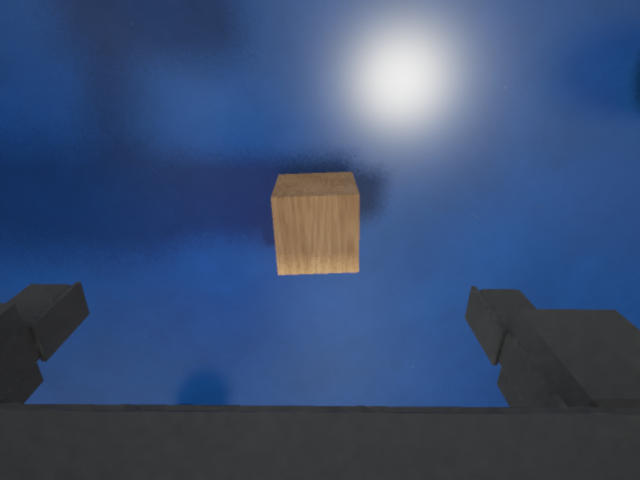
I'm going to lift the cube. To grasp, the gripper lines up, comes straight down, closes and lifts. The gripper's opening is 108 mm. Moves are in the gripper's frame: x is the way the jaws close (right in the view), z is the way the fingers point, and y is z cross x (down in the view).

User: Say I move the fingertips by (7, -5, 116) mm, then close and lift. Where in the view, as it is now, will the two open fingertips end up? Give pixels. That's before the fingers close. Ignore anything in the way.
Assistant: (210, 173) and (406, 176)

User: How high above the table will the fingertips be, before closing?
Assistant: 4 mm

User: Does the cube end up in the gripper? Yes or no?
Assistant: Yes
